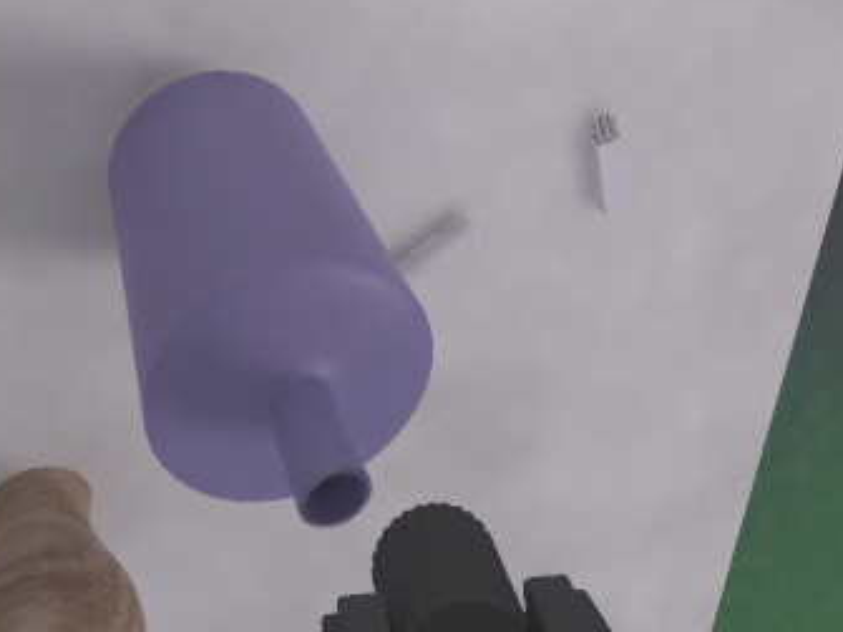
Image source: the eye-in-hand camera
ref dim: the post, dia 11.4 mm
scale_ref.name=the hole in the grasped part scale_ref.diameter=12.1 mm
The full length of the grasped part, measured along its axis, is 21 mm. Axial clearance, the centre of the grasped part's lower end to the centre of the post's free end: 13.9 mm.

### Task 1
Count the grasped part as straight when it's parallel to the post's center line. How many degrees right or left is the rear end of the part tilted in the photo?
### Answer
5° left.

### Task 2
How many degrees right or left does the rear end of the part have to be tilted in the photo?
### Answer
5° right.

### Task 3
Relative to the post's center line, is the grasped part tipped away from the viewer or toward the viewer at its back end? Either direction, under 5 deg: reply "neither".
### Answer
toward

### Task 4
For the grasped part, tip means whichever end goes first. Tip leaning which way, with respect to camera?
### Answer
Away from the camera.

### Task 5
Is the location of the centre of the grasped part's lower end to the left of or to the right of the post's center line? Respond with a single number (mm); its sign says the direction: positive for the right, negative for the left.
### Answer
9.2

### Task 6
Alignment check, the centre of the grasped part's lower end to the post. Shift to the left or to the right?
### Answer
left
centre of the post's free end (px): (335, 499)
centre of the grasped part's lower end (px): (434, 565)
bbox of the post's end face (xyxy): [298, 468, 372, 529]
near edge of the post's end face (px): (325, 473)
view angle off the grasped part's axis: 33 deg
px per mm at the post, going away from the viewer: 4.7
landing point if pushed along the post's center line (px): (397, 482)
